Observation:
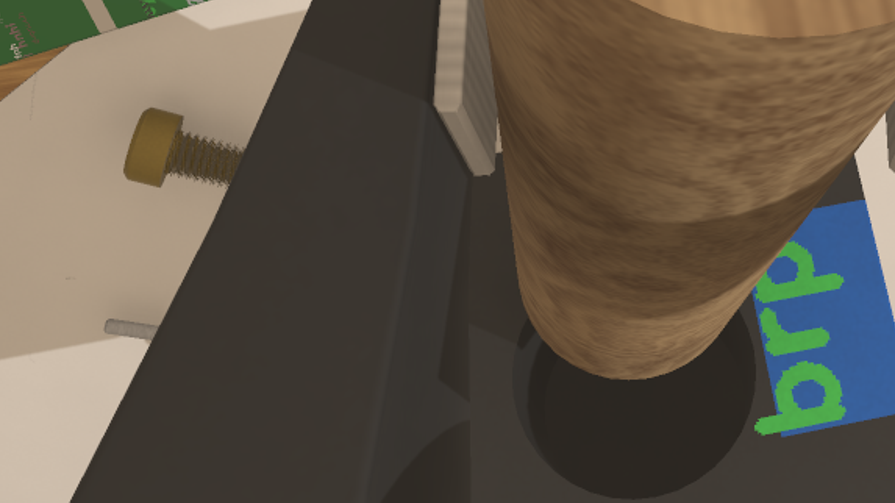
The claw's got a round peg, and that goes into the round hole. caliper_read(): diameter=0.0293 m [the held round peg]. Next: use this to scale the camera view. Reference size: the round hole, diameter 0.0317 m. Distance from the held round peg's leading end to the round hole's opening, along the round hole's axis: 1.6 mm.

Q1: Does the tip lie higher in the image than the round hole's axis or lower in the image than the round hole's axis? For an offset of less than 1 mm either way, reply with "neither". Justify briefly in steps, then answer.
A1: Tip at (629, 267), round hole at (634, 371)
Gap along the axis ≈ 1.6 mm
Pushed straight in, it lands at (630, 269)
Its miss has a component of 101.8 px up in the image
Scale that way ≈ 7.61 px/mm
Offset = 101.8 / 7.61 = 13.4 mm
=> higher
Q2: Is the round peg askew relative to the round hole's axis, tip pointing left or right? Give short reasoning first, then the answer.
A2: Tip at (629, 267)
50 mm back along its center line: (658, 161)
If it were straight, that would be at (605, 159)
The difference has a component of 52.4 px right
At about 10.37 px/mm, that's 52.4 / 10.37 = 5.1 mm
Its back end leans asin(5.1 / 50) = 6° that way, so its tip points left
=> left
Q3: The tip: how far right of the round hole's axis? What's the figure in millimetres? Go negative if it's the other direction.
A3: -0.8
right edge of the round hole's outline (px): (755, 372)
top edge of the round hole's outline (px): (637, 251)
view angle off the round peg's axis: 12°
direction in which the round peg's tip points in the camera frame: [-0.12, 0.34, 0.93]
